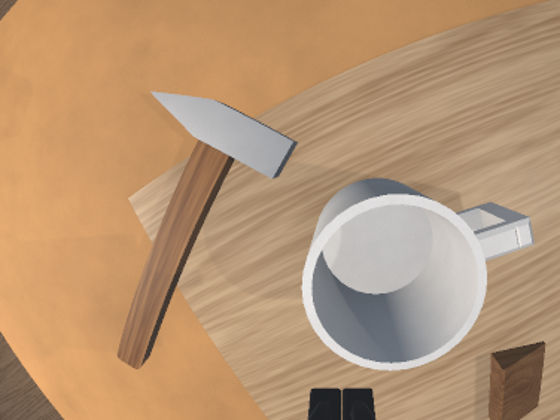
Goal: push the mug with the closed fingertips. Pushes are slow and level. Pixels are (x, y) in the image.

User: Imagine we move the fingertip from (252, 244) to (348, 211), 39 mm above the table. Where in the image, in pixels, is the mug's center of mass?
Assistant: (396, 252)

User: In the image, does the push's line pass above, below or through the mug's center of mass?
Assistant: Above it

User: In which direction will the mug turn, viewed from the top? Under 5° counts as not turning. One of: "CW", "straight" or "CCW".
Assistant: CW
